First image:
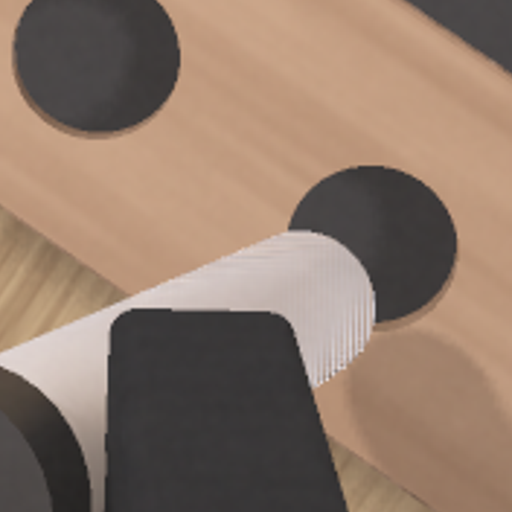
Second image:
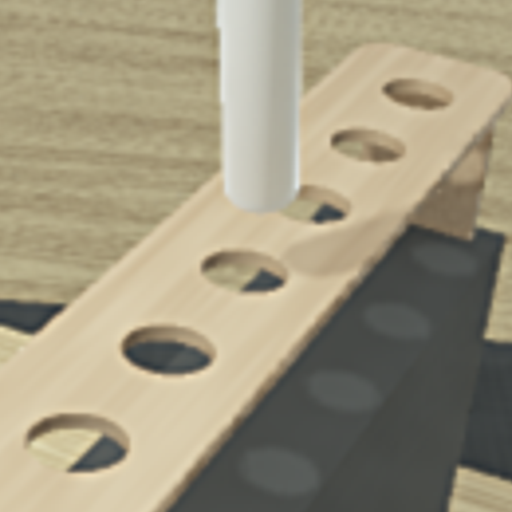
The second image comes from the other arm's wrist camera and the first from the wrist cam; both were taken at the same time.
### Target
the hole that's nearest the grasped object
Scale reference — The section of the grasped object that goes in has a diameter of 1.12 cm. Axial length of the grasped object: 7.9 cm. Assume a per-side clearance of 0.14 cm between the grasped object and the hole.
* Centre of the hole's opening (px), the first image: [371, 249]

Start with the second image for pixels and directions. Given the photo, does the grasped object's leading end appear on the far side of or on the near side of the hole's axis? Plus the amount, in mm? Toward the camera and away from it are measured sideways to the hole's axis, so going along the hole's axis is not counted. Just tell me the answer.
Near side, 5.1 mm
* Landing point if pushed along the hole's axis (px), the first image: [307, 246]
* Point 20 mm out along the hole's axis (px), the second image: [257, 152]
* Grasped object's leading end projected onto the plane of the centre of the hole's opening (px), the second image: [250, 287]

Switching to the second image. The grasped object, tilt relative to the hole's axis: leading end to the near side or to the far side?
Far side
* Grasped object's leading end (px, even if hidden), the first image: [305, 303]
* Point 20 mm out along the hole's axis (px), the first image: [375, 320]

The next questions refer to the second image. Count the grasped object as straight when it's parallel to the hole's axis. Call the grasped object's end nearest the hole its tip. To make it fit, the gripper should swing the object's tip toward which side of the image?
Left

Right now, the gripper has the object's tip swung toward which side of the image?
Right
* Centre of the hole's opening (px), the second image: [245, 271]
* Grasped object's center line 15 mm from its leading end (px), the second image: [260, 108]
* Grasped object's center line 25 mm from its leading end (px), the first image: [218, 351]

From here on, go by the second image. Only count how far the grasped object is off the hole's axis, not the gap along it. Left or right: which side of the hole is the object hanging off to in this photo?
right

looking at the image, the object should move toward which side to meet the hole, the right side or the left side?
the left side
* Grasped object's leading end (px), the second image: [261, 191]

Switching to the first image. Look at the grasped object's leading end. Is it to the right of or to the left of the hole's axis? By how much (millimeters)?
Left, 5.2 mm
